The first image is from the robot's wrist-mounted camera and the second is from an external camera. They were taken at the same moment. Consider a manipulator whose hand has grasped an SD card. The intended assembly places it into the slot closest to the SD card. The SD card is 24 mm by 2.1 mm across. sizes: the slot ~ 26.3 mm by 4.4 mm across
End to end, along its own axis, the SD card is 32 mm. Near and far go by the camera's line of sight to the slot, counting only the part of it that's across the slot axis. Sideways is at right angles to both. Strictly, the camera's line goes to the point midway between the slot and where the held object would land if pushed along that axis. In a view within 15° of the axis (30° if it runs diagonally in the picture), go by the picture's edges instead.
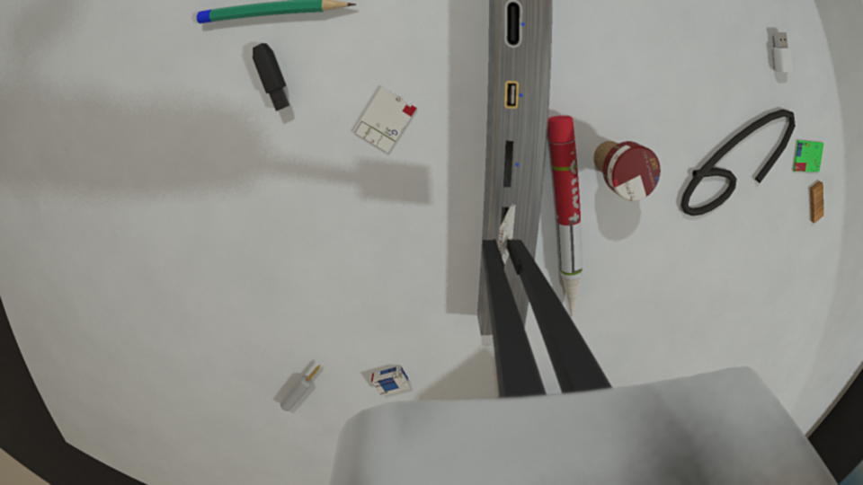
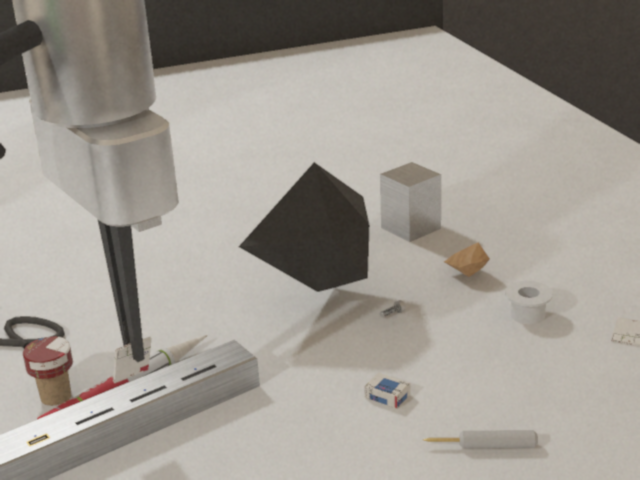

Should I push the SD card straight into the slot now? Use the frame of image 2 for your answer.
No. Swing the SD card's tail end 9° left and 19° away from the camera, pivoting on its leading end. Shift the SD card 9 mm right and 3 mm away from the camera. Then slide it straight in.
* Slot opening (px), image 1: (504, 228)
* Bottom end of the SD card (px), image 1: (511, 225)
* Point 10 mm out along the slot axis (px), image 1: (507, 235)
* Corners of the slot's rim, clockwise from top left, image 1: (501, 207), (509, 207), (506, 248), (498, 248)
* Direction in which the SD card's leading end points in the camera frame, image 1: [0.34, -0.42, 0.84]
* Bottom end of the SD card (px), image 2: (130, 375)
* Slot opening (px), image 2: (148, 393)
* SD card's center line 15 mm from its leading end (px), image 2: (132, 360)
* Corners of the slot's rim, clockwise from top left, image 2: (128, 399), (164, 384), (167, 387), (131, 403)
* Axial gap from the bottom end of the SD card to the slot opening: 19 mm
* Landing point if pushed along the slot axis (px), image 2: (134, 399)
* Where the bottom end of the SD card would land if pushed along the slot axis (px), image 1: (505, 212)

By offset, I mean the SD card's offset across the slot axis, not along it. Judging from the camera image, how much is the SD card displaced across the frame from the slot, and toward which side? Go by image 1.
5 mm toward the right

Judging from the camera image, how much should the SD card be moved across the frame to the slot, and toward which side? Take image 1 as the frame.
5 mm toward the left

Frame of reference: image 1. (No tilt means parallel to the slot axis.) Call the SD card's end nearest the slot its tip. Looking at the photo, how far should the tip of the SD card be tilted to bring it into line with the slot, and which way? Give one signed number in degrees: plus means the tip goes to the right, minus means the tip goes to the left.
-19°

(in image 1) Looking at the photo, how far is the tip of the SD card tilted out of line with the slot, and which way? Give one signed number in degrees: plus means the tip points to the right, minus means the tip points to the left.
19°
